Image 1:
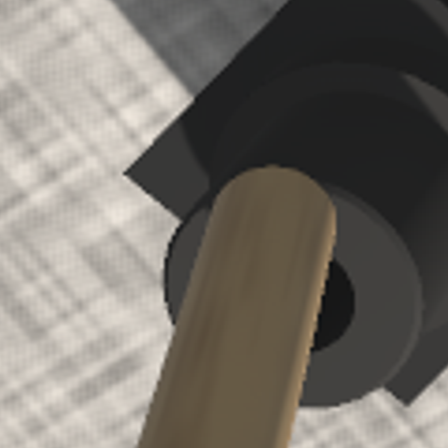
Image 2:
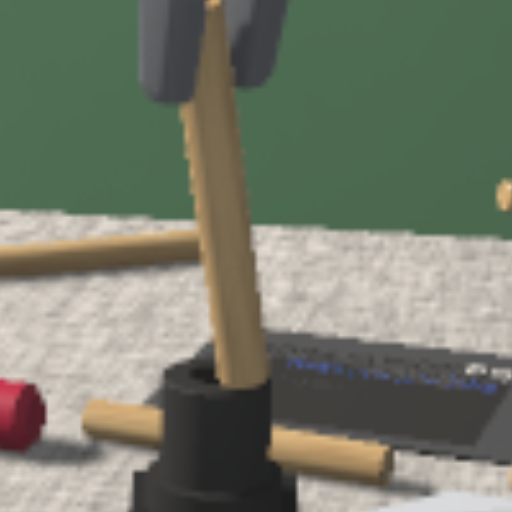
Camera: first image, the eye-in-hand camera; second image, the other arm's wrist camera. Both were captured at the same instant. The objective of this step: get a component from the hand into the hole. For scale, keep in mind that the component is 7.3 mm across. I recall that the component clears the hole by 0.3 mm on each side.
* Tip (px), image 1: (274, 220)
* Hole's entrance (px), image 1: (291, 296)
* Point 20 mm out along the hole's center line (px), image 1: (183, 439)
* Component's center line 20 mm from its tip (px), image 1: (239, 352)
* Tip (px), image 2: (244, 378)
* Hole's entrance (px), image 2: (216, 374)
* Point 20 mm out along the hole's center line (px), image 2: (219, 240)
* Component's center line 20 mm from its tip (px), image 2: (227, 251)
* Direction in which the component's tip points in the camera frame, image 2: [0.19, 0.84, 0.50]
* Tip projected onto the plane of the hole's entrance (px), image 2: (244, 383)
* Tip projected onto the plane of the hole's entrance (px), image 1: (278, 215)

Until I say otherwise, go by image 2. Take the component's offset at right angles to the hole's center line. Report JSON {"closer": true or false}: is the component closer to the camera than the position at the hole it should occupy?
{"closer": true}

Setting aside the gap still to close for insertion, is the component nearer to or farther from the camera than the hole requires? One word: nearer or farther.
nearer

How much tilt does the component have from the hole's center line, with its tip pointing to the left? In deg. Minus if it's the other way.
-8

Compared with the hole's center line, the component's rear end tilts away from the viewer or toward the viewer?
Toward

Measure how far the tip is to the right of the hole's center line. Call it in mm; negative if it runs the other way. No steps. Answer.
4.0

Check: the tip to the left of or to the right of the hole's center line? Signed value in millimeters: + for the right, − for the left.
4.0
